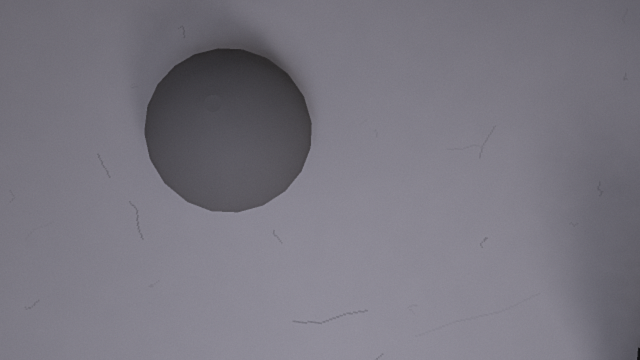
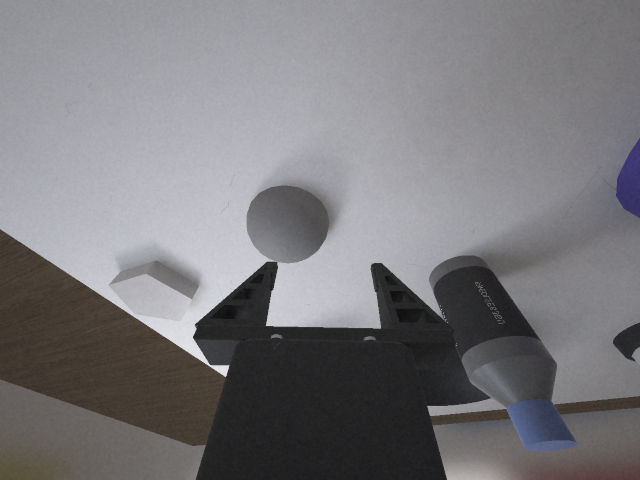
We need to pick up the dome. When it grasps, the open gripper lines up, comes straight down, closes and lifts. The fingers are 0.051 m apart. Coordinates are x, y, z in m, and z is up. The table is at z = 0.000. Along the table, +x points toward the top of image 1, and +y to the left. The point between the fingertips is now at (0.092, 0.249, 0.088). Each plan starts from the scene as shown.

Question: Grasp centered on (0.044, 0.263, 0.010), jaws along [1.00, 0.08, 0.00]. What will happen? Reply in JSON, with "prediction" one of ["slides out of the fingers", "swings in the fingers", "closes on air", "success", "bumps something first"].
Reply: {"prediction": "bumps something first"}

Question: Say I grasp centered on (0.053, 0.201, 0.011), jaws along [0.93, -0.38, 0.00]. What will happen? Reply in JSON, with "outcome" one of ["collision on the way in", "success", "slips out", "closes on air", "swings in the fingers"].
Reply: {"outcome": "collision on the way in"}

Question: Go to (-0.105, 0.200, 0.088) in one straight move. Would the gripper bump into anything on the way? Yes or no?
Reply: No

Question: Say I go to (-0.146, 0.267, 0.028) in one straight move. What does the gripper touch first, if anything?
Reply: Nothing
